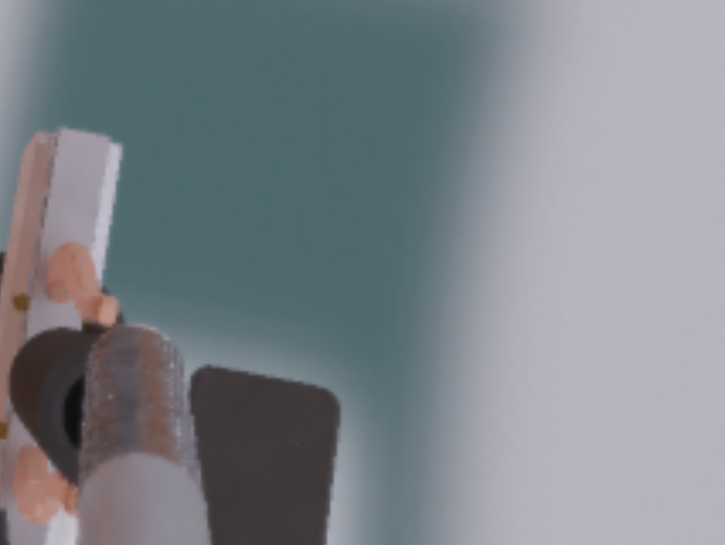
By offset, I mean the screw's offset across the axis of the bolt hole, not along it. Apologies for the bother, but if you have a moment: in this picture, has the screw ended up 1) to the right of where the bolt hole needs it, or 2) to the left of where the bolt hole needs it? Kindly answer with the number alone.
1
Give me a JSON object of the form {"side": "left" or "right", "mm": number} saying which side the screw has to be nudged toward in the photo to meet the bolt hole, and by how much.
{"side": "left", "mm": 2}
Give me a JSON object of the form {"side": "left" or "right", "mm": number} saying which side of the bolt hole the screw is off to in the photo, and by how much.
{"side": "right", "mm": 2}
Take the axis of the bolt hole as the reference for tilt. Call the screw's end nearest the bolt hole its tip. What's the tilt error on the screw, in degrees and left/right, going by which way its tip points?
9° right
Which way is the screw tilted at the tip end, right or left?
Right
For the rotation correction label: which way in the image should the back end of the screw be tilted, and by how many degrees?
Right, 9°
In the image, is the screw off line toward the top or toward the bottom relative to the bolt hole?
Toward the top
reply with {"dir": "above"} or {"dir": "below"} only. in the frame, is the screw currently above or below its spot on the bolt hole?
{"dir": "above"}
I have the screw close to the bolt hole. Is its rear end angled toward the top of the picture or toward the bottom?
Bottom
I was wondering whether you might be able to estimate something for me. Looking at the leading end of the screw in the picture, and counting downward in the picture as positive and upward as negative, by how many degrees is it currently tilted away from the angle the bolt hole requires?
-16°
